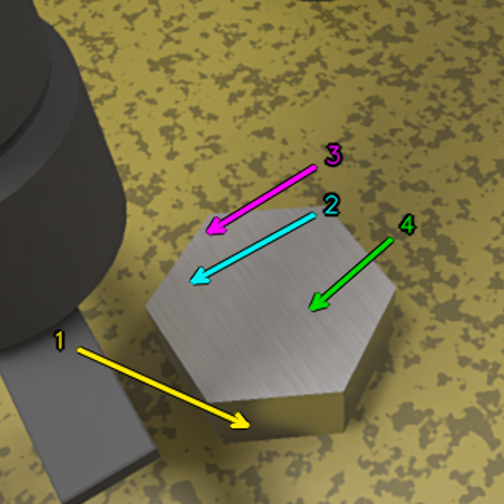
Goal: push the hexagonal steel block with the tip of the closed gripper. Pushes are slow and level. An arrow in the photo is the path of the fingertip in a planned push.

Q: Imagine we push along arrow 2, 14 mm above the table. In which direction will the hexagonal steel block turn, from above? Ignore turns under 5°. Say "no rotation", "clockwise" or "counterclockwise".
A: counterclockwise
